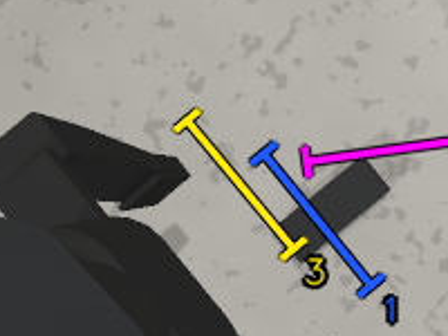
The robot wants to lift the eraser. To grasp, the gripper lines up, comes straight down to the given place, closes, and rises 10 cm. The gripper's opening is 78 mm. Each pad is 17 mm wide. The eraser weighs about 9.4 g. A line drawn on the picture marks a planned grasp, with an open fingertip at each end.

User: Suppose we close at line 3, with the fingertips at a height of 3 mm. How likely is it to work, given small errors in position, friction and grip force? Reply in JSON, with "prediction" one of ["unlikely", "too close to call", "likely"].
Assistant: {"prediction": "unlikely"}
